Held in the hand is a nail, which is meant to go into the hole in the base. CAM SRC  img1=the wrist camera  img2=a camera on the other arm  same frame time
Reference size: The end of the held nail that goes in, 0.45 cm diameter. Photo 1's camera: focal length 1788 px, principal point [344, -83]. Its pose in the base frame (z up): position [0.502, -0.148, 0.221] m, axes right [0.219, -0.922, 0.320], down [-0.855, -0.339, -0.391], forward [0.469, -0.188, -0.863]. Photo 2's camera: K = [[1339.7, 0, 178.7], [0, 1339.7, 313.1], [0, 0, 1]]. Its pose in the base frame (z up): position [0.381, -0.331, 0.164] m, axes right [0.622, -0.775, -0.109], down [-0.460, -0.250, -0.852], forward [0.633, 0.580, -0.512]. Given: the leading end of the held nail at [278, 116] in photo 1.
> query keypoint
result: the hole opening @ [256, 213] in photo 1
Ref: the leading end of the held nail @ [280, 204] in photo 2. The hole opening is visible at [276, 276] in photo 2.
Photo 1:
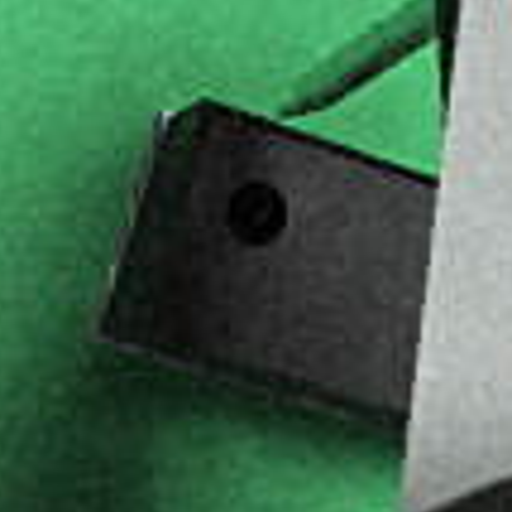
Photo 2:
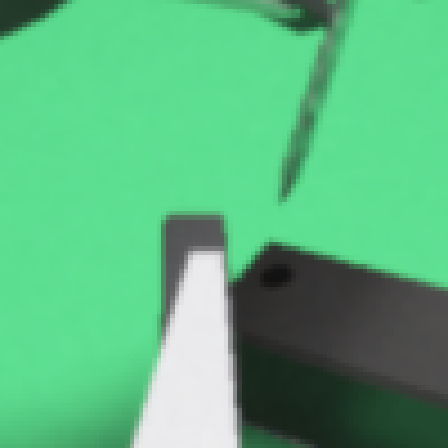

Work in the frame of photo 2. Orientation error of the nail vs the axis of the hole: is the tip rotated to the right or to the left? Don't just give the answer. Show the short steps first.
Tip at [280, 204]
30 mm back along its center line: [324, 66]
If it were straight, that would be at [248, 78]
The difference has a component of 77.4 px to the right
At about 5.37 px/mm, that's 77.4 / 5.37 = 14.4 mm
Its back end leans asin(14.4 / 30) = 29° that way, so its tip points to the left
Final answer: Left

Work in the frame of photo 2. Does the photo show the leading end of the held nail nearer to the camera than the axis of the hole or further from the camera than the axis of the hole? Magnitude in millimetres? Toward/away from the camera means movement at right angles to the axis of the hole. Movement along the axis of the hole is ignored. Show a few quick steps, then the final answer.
Photo 2: tip at [280, 204], hole at [276, 276]
Photo 1: tip at [278, 116], hole at [256, 213]
Let g be the gap along the axis, d the offset away from photo 2's camera, and s the offset to the right in photo 2
s ≈ 4.3 mm
In photo 2 it looks 13.7 mm out along the axis: 0.77 g + 0.64 d - 0.01 s = 13.7
In photo 1 it looks -9.8 mm across the axis (down is positive): -0.96 d - 0.27 s = -9.8
Solving: g = 10.4 mm, d = 9.0 mm
Final answer: Further, 9.0 mm

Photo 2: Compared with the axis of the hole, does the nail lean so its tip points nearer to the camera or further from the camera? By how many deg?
Nearer, 8 degrees

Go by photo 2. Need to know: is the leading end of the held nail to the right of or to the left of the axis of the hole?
Right
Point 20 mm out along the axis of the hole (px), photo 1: [299, 206]
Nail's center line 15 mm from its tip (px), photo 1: [361, 60]
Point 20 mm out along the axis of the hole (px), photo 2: [255, 198]
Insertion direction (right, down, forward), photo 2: [0.24, 0.73, 0.64]
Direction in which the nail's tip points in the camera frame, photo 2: [-0.24, 0.83, 0.51]
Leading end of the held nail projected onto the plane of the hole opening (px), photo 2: [290, 243]
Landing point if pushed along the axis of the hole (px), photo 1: [257, 124]

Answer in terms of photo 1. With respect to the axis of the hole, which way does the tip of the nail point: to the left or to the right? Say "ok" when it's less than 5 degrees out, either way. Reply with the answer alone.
Left
